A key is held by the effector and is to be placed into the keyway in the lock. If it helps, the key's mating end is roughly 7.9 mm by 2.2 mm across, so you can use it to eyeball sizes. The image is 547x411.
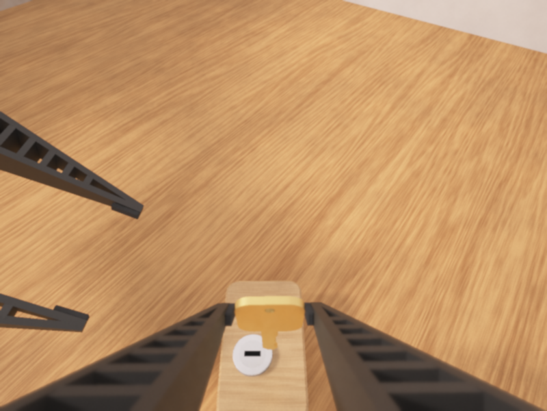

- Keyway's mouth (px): [252, 353]
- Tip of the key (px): [270, 347]
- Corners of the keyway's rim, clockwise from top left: [244, 350], [260, 350], [260, 356], [244, 356]
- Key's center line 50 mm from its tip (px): [269, 302]
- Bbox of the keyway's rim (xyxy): [244, 350, 260, 356]
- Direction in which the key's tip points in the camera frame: [0.01, 0.64, 0.76]
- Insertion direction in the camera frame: [0.00, 0.65, 0.76]
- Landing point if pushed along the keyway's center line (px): [271, 357]

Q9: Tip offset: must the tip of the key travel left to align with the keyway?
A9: Yes

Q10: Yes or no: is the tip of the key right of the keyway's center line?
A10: Yes

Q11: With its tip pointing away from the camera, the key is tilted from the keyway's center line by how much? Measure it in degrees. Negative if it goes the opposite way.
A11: 0

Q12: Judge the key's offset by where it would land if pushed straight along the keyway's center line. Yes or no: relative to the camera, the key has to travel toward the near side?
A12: No

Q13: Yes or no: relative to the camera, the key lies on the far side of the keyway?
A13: No
